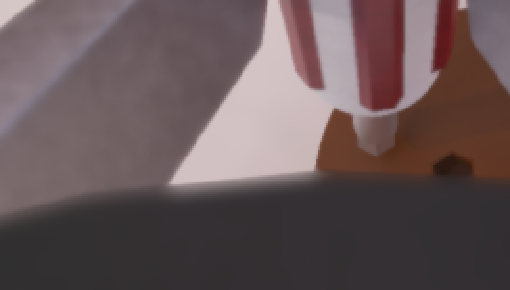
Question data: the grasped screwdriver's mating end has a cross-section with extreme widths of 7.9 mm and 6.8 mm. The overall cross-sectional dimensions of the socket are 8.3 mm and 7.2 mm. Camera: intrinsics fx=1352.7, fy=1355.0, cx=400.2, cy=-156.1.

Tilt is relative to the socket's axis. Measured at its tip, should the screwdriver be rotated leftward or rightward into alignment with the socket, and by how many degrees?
Rightward, 12°

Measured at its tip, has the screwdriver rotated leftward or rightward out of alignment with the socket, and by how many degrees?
Leftward, 12°

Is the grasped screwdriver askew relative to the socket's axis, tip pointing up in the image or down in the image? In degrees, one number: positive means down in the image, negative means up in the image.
0

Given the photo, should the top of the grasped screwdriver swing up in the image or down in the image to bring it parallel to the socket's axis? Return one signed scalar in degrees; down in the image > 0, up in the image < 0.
0

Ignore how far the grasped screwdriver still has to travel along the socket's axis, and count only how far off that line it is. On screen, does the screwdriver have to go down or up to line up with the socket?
Down
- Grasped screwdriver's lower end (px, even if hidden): (376,135)
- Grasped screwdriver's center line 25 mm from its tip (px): (374,100)
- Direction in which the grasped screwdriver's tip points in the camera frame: [0.00, 0.43, 0.90]

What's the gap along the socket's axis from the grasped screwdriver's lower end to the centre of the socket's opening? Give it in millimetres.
Unclear from nearly end-on: about 0 to 7 mm. A look from the side would help.
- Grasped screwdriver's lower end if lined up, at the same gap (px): (448,170)
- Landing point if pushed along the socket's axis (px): (380,140)
